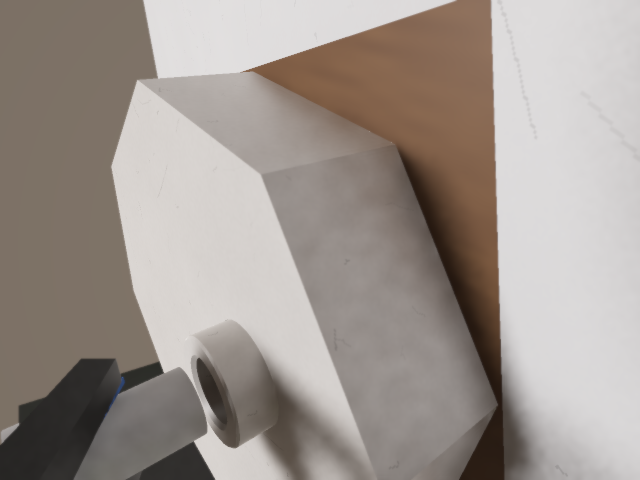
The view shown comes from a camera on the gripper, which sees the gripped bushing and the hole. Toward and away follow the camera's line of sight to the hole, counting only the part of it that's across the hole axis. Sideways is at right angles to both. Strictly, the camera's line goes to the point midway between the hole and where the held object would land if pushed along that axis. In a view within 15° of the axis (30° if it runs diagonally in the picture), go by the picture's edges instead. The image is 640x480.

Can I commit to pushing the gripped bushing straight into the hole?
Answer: Yes. It's lined up and straight, so guide it straight in.

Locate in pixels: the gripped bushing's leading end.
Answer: (191, 400)

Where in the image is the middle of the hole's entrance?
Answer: (208, 392)

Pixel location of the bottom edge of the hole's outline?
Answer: (222, 426)

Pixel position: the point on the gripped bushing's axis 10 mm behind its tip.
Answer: (127, 432)

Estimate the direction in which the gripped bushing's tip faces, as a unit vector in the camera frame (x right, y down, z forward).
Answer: [0.78, -0.28, 0.56]

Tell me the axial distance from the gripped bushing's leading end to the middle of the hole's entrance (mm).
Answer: 2.9

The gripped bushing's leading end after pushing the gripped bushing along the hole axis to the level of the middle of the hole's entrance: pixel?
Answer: (207, 392)
